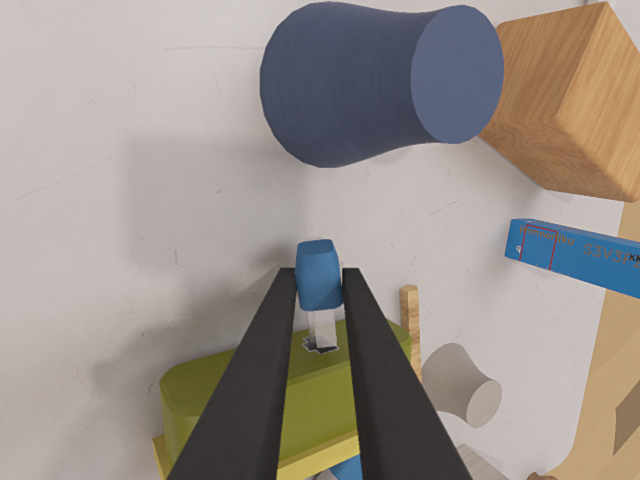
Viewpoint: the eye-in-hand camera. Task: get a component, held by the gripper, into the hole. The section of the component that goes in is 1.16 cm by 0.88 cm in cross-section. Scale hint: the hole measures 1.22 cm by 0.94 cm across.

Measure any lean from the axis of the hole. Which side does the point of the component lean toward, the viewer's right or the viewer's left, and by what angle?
The viewer's right, 7°

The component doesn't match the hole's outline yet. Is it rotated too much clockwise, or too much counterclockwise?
It's rotated too much clockwise.

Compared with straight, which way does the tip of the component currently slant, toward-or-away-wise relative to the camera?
Away from the camera

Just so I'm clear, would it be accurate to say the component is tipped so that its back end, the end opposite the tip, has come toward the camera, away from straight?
Yes

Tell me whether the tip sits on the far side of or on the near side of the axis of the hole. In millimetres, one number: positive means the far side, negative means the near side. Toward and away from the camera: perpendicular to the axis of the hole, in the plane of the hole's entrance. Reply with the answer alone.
-3.5

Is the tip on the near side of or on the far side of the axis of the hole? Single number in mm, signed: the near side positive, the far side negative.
3.5

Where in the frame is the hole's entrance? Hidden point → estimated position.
(320, 343)

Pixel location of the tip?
(326, 337)

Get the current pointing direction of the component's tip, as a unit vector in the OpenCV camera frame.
[0.12, 0.94, 0.33]

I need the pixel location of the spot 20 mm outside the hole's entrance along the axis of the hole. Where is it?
(320, 291)

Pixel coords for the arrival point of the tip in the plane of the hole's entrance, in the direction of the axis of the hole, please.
(326, 348)
